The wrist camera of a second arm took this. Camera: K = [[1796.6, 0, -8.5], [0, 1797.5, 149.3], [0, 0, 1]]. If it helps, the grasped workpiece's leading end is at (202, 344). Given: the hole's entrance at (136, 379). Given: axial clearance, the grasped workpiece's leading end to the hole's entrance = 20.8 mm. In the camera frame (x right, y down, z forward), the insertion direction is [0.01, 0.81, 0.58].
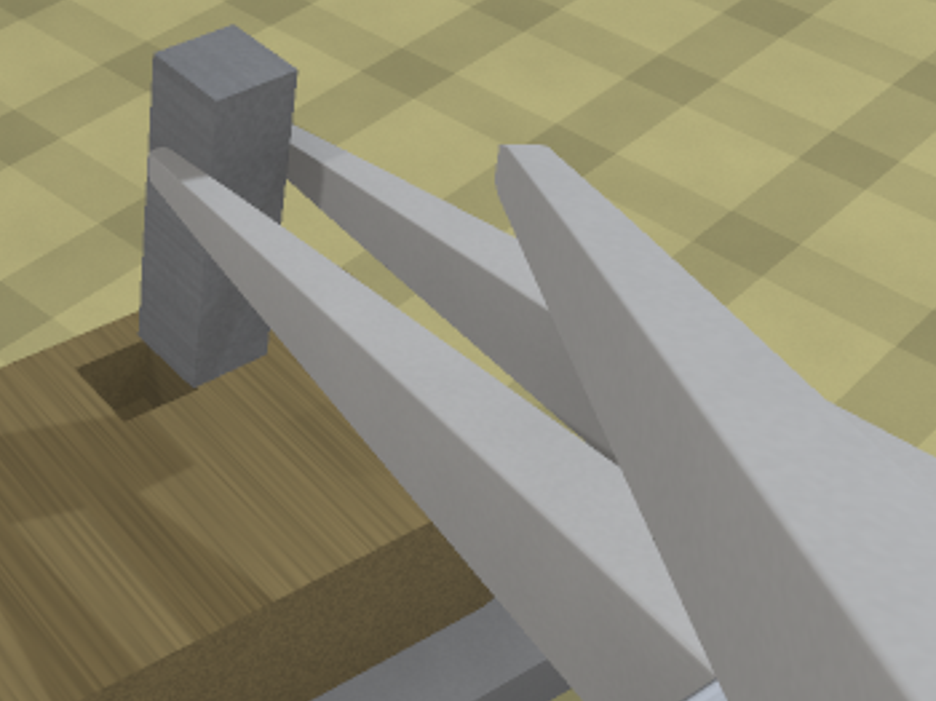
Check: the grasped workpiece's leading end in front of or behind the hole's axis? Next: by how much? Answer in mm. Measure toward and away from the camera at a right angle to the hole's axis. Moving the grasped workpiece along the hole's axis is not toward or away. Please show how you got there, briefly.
Leading end at (202, 344), hole at (136, 379)
Gap along the axis ≈ 20.8 mm
Pushed straight in, it lands at (194, 443)
Its miss has a component of 59.1 px toward the viewer
Scale that way ≈ 4.29 px/mm
Offset = 59.1 / 4.29 = 13.8 mm
So: 13.8 mm in front
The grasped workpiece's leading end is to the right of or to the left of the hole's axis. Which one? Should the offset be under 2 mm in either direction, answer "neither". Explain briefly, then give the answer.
Leading end at (202, 344), hole at (136, 379)
Gap along the axis ≈ 20.8 mm
Pushed straight in, it lands at (194, 443)
Its miss has a component of 62.0 px to the right
Scale that way ≈ 6.19 px/mm
Offset = 62.0 / 6.19 = 10.0 mm
So: right
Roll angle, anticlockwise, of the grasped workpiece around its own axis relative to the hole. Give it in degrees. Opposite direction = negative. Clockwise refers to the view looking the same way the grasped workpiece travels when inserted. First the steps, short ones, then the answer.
Across its leading end, its midline runs from (165, 361) to (238, 328)
Matched to the hole, that would run from (164, 360) to (238, 329)
So it's rolled about 2° anticlockwise
So: 2
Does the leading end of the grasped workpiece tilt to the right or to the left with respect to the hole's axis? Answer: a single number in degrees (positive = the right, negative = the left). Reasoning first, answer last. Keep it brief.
Leading end at (202, 344)
50 mm back along its center line: (224, 69)
If it were straight, that would be at (224, 69)
The difference has a component of 0.0 px to the left
At about 7.4 px/mm, that's 0.0 / 7.4 = 0.0 mm
Its top leans asin(0.0 / 50) = 0° that way
So: 0
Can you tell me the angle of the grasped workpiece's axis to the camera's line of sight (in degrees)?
48
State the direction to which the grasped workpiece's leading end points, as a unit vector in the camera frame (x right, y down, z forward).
[0.01, 0.81, 0.58]
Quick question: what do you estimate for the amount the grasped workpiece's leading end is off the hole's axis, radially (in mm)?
17.0
